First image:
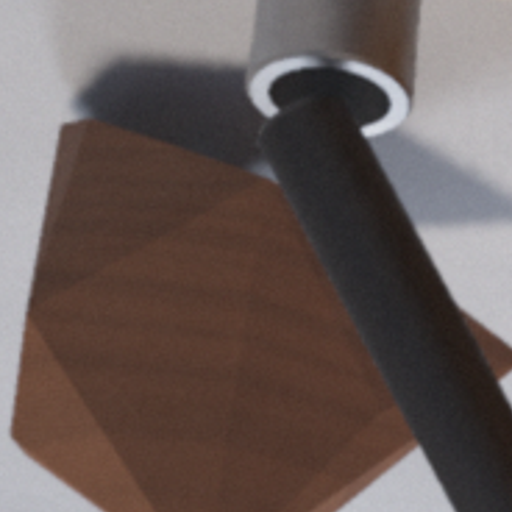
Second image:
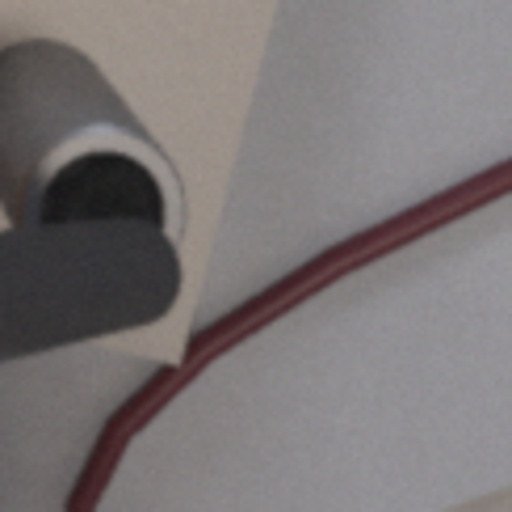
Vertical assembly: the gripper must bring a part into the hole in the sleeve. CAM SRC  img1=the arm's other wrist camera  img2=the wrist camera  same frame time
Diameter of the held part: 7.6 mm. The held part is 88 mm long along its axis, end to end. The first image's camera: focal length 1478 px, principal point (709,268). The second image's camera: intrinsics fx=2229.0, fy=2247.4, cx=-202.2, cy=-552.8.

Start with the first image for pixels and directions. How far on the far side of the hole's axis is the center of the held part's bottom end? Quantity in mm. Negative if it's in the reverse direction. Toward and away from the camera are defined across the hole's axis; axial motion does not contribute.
-3
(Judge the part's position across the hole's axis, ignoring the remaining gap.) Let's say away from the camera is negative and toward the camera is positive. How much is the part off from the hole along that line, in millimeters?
+3 mm
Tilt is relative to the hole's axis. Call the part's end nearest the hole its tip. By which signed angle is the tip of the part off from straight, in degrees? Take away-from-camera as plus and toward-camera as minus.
-10°
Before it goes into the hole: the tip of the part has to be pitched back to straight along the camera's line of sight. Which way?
Away from the lens
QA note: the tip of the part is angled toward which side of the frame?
Left
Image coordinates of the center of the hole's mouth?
(330,99)
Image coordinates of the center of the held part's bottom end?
(297,113)
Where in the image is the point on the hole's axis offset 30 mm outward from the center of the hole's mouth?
(292,457)
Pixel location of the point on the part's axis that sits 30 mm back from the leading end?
(481,454)
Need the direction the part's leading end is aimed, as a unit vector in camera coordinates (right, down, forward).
[-0.49, -0.87, 0.08]
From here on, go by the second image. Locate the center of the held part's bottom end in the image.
(134,271)
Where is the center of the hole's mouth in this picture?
(102,214)
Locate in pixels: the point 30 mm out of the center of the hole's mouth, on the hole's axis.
(208,380)
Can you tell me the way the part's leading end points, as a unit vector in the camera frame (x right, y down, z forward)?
[0.42, 0.27, 0.87]
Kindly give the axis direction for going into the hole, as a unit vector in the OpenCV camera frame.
[-0.08, 0.00, 1.00]
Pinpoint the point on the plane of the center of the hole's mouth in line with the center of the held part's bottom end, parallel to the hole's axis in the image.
(124,255)
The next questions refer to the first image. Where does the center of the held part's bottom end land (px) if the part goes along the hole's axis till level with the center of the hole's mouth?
(301,78)
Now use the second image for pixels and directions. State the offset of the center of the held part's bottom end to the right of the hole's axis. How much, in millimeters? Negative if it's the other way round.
2
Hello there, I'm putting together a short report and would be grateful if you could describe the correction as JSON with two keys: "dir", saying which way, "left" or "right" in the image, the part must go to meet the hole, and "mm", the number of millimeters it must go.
{"dir": "left", "mm": 2}
